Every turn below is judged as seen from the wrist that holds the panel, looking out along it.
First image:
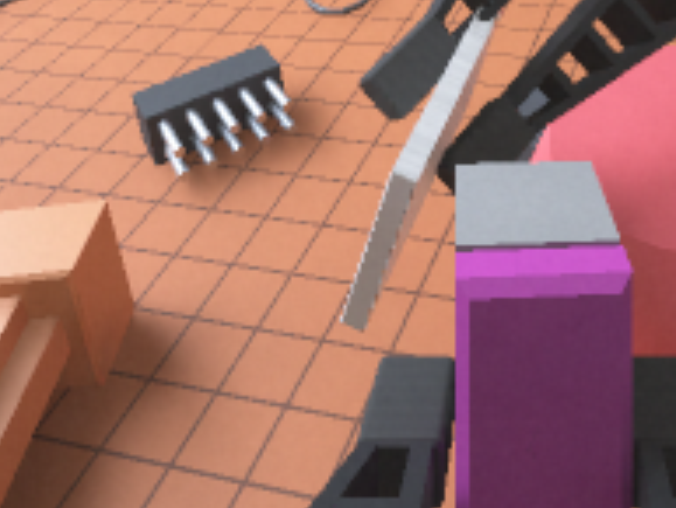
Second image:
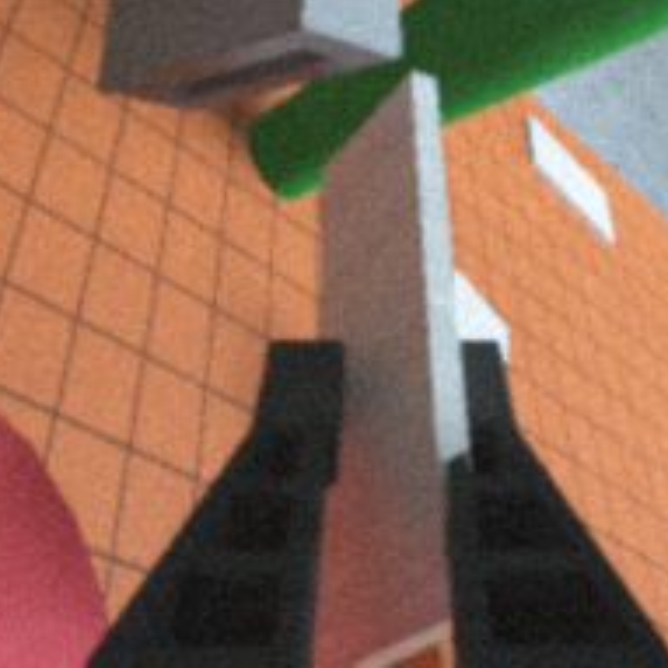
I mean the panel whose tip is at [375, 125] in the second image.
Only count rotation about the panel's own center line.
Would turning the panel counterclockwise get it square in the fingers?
yes
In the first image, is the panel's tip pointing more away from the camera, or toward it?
toward
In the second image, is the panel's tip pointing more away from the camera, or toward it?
away
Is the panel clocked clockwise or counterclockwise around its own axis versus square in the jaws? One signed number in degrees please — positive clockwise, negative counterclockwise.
+29
